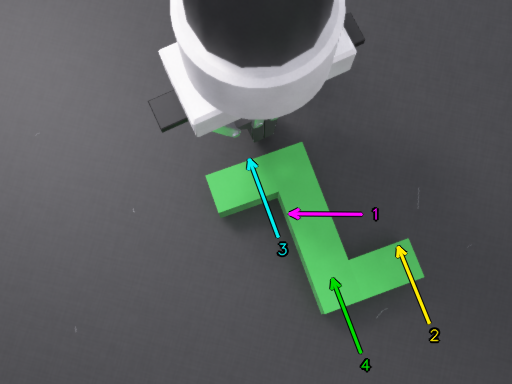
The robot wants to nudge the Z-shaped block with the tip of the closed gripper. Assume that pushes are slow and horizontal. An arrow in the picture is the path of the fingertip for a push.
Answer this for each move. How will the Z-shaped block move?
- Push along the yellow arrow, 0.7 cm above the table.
It slides, and turns counterclockwise by about 15° (seen from above).
